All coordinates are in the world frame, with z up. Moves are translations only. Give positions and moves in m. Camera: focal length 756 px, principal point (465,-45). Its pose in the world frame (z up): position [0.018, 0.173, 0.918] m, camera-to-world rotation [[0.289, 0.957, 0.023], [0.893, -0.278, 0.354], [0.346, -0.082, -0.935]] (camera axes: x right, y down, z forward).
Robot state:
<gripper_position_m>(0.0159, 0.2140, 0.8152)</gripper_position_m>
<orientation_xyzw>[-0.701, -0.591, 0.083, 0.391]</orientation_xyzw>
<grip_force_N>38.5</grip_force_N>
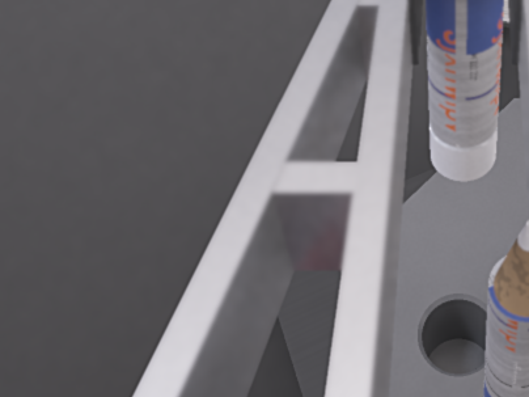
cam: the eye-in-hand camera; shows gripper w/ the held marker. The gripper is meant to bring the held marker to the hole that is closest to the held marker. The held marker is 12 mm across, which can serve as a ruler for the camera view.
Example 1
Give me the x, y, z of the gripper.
(0.0159, 0.2140, 0.8152)
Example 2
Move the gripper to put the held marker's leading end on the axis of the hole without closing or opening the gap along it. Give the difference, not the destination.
(-0.0004, -0.0009, -0.0004)
